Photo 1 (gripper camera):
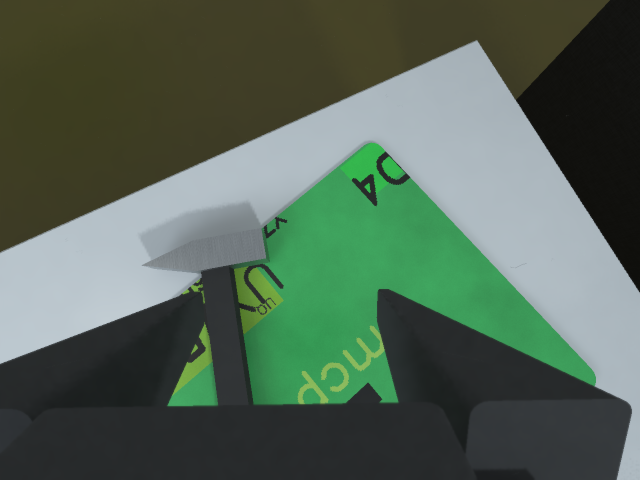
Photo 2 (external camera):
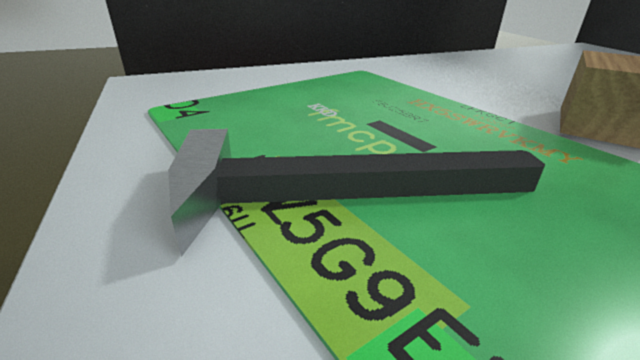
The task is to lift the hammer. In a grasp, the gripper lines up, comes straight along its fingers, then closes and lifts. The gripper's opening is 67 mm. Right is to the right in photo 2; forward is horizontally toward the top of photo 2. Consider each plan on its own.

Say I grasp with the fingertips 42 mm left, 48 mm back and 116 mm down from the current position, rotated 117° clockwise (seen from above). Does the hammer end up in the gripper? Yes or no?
No

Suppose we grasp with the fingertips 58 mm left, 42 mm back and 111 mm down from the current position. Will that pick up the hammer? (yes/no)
no

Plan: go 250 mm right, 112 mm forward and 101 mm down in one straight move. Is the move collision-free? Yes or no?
No
